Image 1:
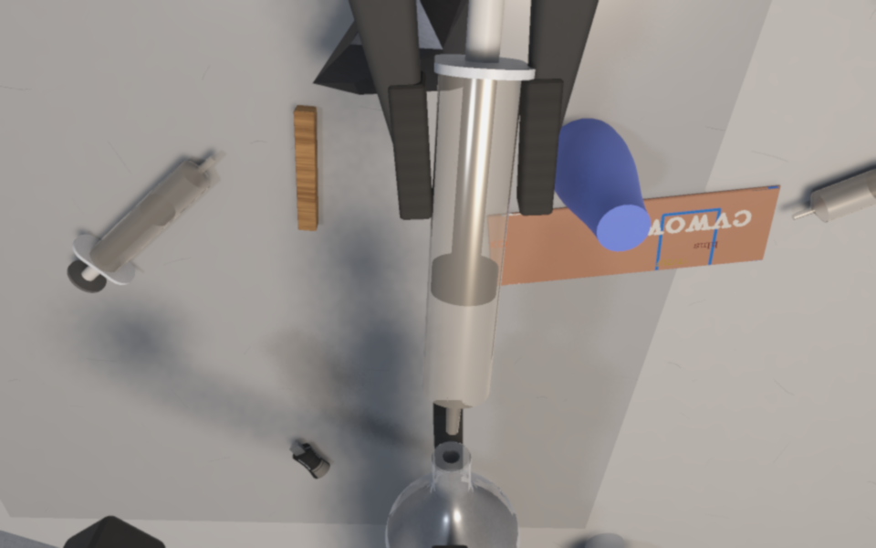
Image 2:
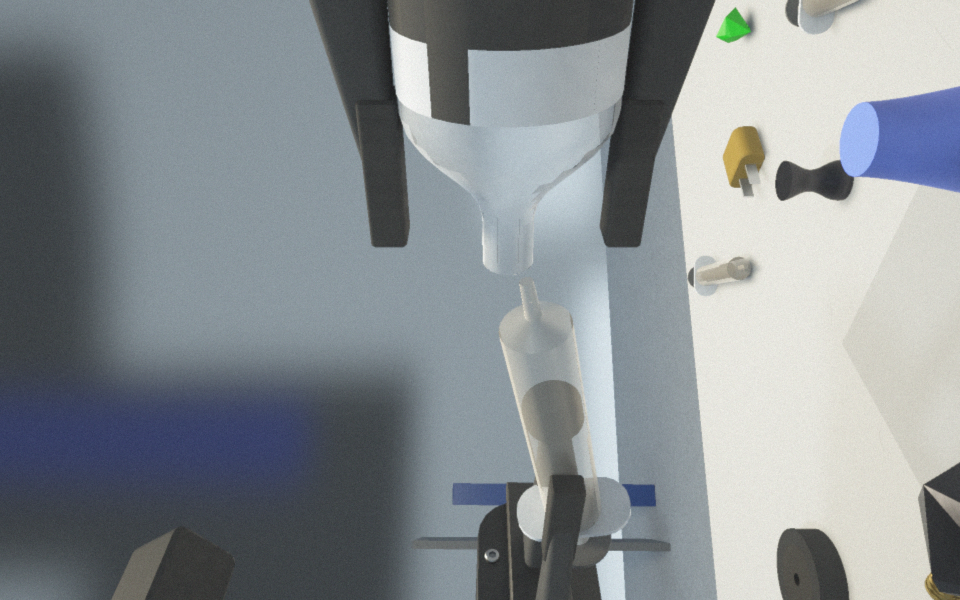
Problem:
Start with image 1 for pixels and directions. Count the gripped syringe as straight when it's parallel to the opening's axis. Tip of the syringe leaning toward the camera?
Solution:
Yes
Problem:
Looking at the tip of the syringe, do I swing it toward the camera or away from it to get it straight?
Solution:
Away
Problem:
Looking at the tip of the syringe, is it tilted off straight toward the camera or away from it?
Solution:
Toward
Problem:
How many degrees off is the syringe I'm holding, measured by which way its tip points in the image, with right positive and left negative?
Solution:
-4°
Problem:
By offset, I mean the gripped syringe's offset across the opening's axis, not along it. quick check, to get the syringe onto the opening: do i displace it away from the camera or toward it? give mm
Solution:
toward the camera, 3.6 mm
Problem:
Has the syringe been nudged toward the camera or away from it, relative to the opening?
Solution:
Away from it
